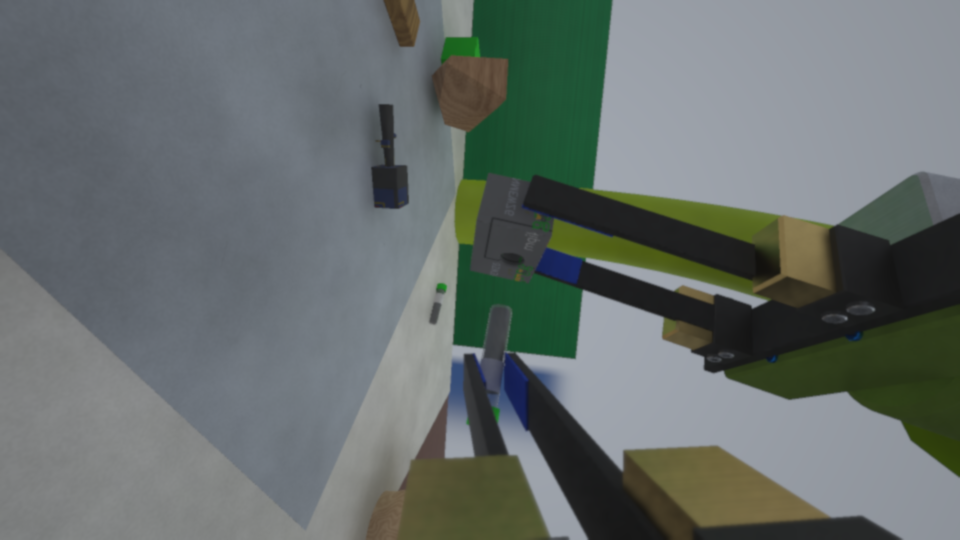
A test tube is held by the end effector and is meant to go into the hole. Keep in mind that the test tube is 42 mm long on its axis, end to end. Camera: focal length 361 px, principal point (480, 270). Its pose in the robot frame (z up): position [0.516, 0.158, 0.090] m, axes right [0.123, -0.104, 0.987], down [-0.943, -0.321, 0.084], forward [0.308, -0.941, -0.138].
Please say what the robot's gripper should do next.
Shift the test tube 1.3 mm nearer to the camera. Then push it straight in.
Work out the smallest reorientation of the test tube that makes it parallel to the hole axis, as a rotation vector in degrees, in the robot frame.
[0, -1, 0]
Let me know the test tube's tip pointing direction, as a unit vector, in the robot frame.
[0.98, -0.17, 0.05]
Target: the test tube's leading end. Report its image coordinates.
(501, 308)
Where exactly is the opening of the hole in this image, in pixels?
(512, 260)
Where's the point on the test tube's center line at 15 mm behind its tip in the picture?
(495, 346)
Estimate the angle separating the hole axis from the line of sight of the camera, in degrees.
61 degrees
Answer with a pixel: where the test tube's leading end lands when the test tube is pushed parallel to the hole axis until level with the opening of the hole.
(510, 261)
